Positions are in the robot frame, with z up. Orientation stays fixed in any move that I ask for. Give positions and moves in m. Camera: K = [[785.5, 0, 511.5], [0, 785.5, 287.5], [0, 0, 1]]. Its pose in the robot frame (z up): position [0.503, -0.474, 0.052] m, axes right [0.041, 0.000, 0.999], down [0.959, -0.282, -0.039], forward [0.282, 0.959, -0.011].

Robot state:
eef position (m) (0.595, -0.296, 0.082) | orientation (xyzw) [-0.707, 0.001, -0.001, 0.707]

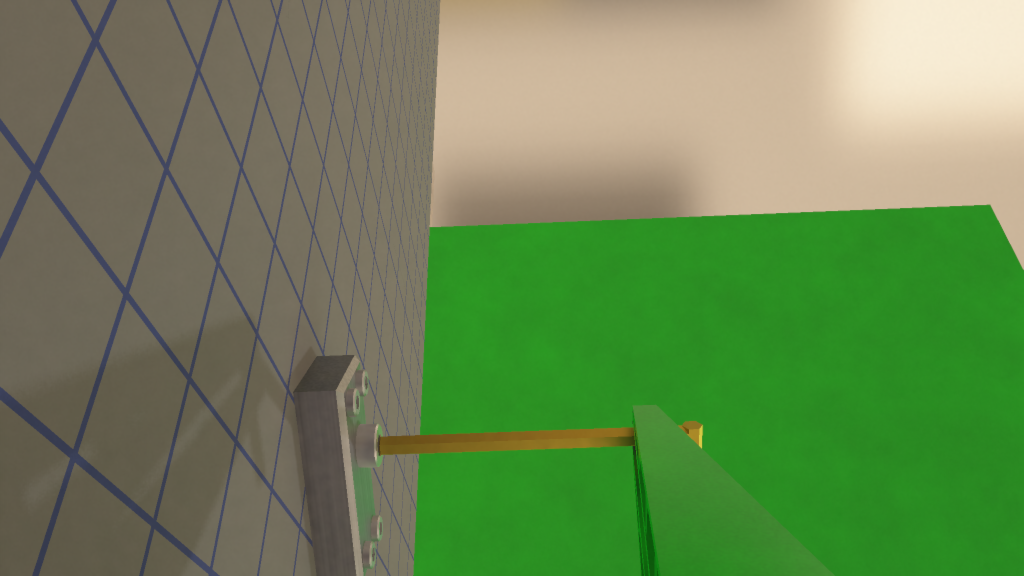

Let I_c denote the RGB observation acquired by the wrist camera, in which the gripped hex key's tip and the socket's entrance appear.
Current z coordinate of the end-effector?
0.082 m
